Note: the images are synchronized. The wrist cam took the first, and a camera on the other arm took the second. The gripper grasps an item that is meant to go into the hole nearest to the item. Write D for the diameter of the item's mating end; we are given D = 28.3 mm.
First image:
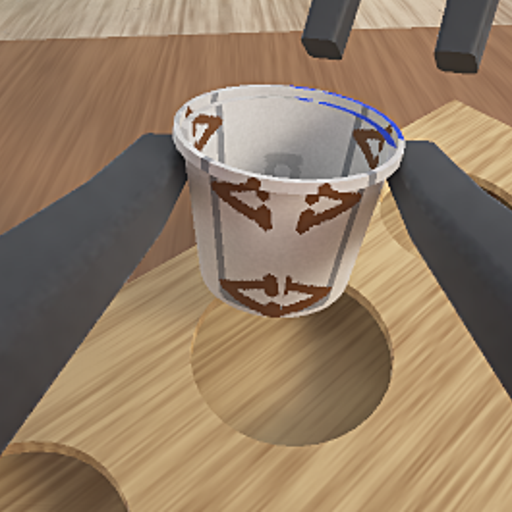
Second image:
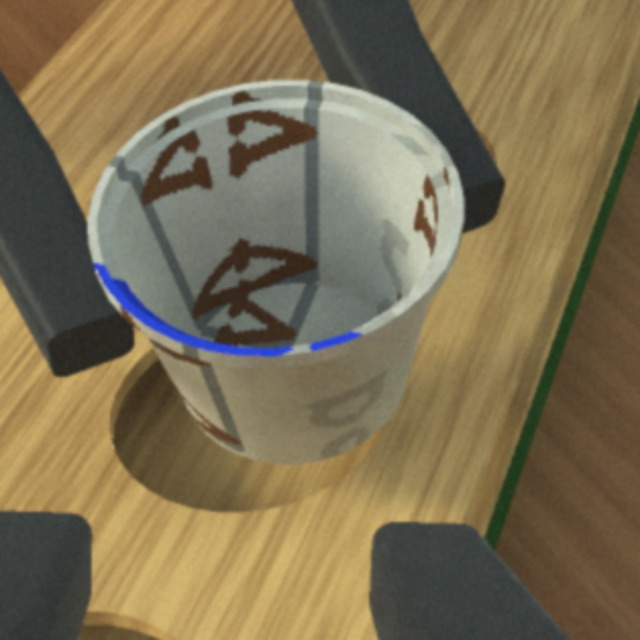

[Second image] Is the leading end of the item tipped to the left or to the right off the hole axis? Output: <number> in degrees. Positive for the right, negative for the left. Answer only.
-1

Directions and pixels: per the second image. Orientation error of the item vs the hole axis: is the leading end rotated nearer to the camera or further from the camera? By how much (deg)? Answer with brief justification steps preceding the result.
Leading end at (294, 368)
20 mm back along its center line: (281, 263)
If it were straight, that would be at (275, 244)
The difference has a component of 18.3 px nearer to the camera
At about 5.48 px/mm, that's 18.3 / 5.48 = 3.3 mm
Its rear end leans asin(3.3 / 20) = 9° that way, so its leading end points further from the camera
Answer: Further, 9°

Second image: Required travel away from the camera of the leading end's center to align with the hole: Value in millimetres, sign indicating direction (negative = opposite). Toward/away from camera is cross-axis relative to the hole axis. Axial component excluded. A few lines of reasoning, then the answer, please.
The second image: leading end at (294, 368), hole at (248, 403)
The first image: leading end at (275, 265), hole at (293, 344)
Let g be the gap along the axis, d the offset away from the second image's camera, and s the offset to the right in the second image
s ≈ 6.6 mm
In the second image it looks 3.2 mm out along the axis: 0.71 g + 0.7 d - 0.02 s = 3.2
In the first image it looks 13.4 mm out along the axis: 0.62 g - 0.76 d + 0.19 s = 13.4
Solving: g = 11.3 mm, d = -6.7 mm
Answer: +6.7

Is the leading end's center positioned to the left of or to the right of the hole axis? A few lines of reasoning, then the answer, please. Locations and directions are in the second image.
Leading end at (294, 368), hole at (248, 403)
Gap along the axis ≈ 11.4 mm
Pushed straight in, it lands at (303, 431)
Its miss has a component of 49.4 px to the right
Scale that way ≈ 7.54 px/mm
Offset = 49.4 / 7.54 = 6.6 mm
Answer: Right
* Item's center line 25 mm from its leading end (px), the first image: (288, 147)
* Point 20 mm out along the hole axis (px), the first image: (299, 266)
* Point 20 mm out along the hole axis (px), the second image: (228, 291)
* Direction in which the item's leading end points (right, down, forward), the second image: [0.08, 0.61, 0.79]
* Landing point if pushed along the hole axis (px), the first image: (272, 307)

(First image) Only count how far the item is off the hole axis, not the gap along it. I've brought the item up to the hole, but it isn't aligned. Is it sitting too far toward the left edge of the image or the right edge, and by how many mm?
The left edge, 4.5 mm

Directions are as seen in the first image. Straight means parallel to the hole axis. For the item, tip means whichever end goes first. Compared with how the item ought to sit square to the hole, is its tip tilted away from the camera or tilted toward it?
Toward it

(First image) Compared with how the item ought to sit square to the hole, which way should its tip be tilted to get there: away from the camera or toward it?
Away from the camera

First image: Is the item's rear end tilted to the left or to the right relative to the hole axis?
Right

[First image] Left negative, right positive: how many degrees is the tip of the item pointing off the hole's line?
-2°
